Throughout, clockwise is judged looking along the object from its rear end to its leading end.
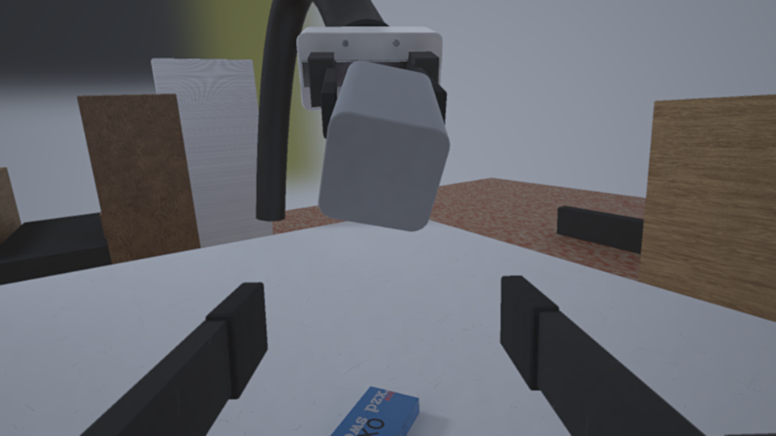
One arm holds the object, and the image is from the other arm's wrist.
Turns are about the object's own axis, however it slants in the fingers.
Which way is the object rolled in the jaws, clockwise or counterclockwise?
Counterclockwise
